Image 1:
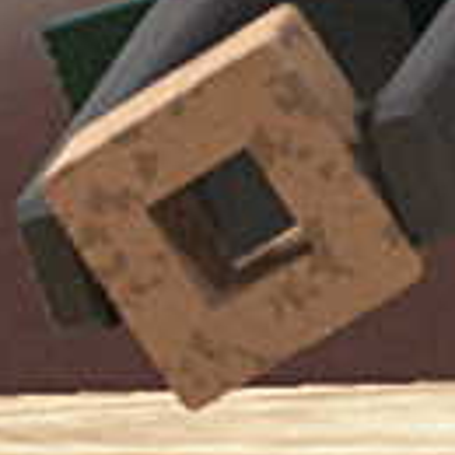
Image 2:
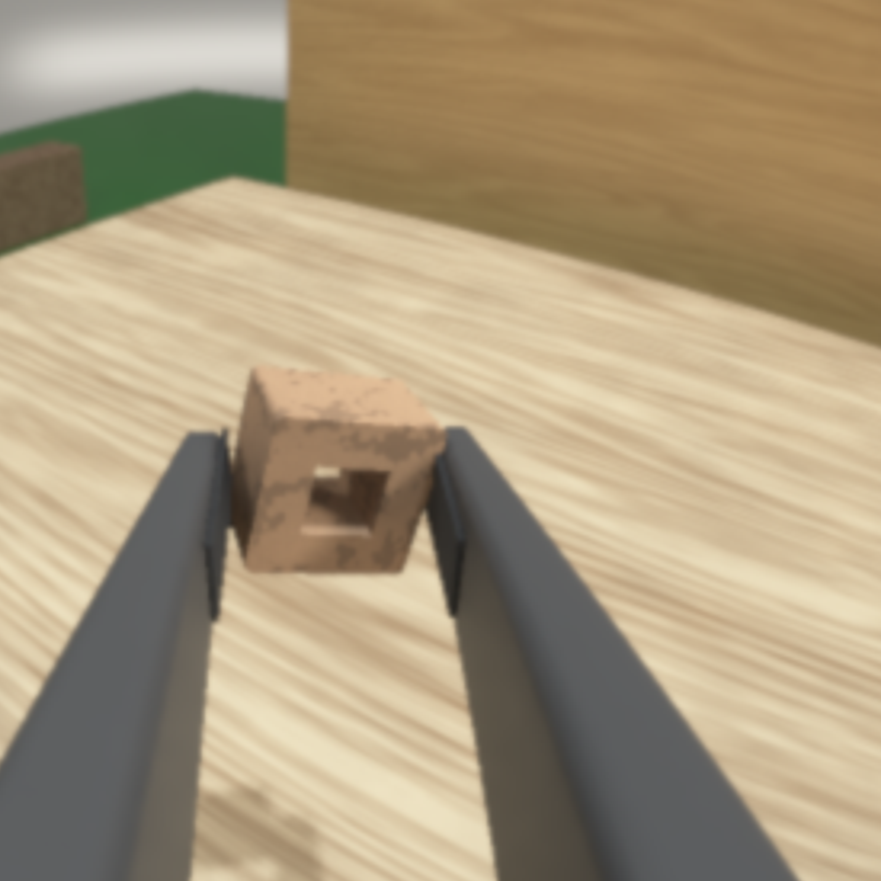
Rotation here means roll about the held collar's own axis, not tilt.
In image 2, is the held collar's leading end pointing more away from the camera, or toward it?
away
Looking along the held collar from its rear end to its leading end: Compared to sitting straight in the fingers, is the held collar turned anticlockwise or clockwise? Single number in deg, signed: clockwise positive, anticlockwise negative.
13.0
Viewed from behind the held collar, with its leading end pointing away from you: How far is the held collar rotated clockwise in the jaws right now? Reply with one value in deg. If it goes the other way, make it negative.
13.0
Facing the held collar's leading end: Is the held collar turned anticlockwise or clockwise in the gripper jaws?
anticlockwise
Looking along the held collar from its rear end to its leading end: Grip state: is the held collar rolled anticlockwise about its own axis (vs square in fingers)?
no
